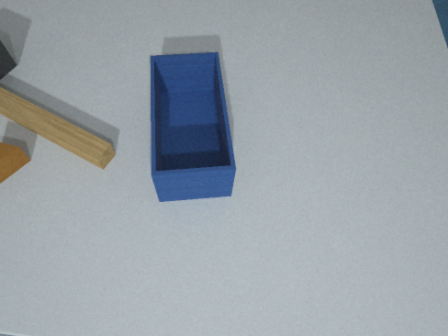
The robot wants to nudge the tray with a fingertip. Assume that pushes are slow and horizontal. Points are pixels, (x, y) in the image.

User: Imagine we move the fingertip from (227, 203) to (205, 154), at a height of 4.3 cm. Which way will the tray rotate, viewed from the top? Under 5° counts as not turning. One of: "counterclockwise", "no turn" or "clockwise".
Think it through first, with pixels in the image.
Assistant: In the image, it goes mostly up.
The center of mass is at (190, 127). Projected to the push's height, it's at (189, 116).
The push's line passes through the center of mass.
Pushing up, through the center of mass, slides it with almost no turn.
Answer: no turn
